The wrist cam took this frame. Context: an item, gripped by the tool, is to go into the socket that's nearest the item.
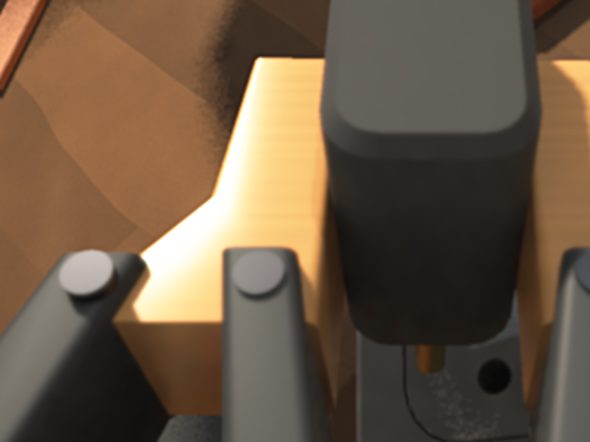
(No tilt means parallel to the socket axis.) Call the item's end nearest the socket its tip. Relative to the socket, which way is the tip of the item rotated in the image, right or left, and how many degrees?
Left, 23 degrees
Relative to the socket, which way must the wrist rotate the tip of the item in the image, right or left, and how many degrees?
Right, 23 degrees
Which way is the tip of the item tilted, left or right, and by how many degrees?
Left, 23 degrees
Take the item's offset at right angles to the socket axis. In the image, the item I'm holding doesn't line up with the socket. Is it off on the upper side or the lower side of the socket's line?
lower
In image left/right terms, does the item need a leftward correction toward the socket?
No
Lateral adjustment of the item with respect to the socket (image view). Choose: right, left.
Right
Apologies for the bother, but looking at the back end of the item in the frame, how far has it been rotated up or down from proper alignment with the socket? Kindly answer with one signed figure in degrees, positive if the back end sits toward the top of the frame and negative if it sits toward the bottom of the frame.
+11°
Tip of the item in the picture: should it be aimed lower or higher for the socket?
higher
